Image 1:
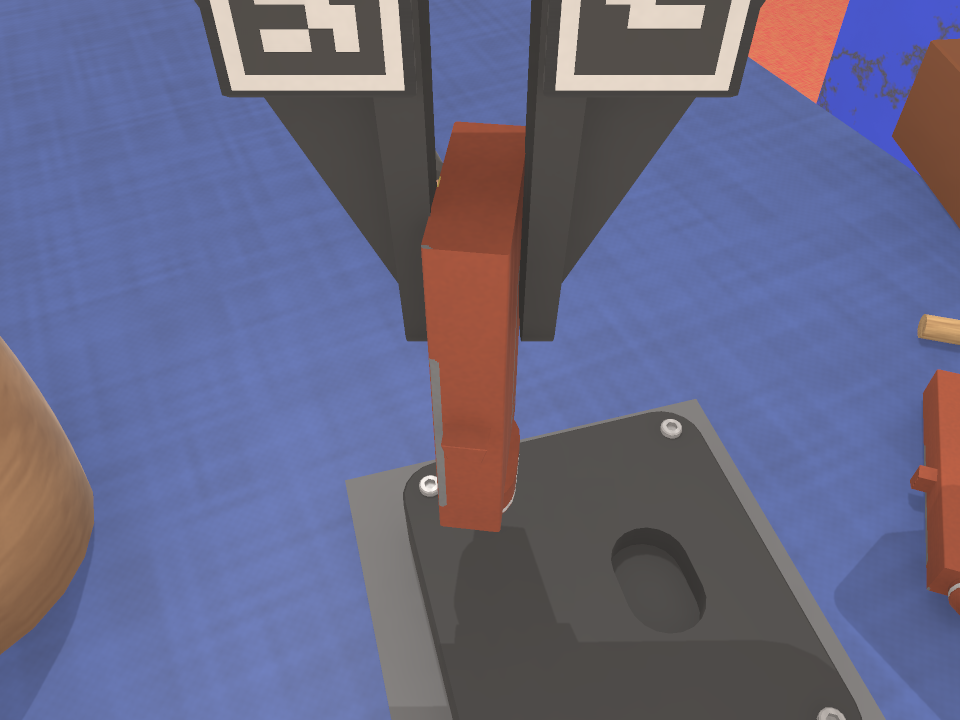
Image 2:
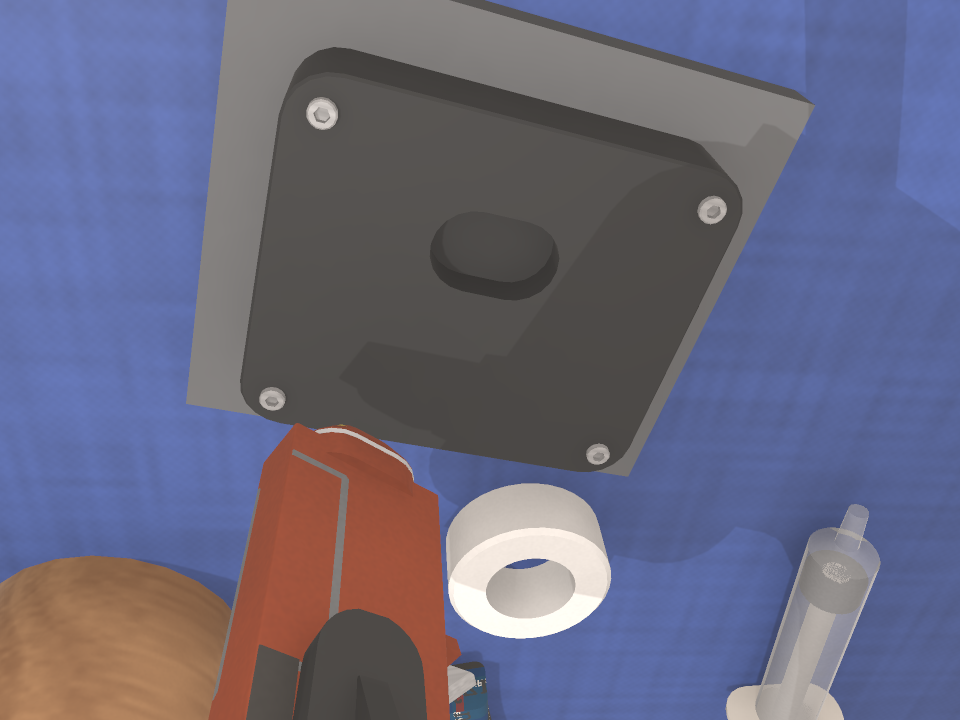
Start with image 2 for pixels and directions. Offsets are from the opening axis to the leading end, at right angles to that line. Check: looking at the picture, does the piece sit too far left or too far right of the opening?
Too far left
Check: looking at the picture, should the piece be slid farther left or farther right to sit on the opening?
Farther right
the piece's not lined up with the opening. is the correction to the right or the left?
to the right
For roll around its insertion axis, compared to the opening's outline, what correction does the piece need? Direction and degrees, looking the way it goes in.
Counterclockwise 22°
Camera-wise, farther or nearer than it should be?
Farther
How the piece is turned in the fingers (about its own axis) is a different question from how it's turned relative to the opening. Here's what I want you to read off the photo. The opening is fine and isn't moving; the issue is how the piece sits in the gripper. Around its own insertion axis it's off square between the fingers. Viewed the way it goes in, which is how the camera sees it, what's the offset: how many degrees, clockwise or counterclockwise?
7 degrees clockwise
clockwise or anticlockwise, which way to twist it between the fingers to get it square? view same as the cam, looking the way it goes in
anticlockwise
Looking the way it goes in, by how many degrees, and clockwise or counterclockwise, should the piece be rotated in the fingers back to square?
It should be rotated 7° counterclockwise back to square.
